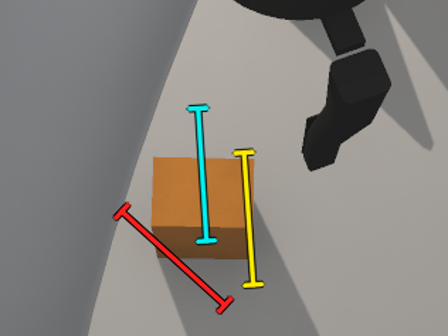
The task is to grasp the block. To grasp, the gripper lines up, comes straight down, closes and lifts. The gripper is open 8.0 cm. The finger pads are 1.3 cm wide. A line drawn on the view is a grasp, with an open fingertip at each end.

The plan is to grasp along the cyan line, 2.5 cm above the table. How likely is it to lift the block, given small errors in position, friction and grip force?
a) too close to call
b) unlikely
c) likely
b
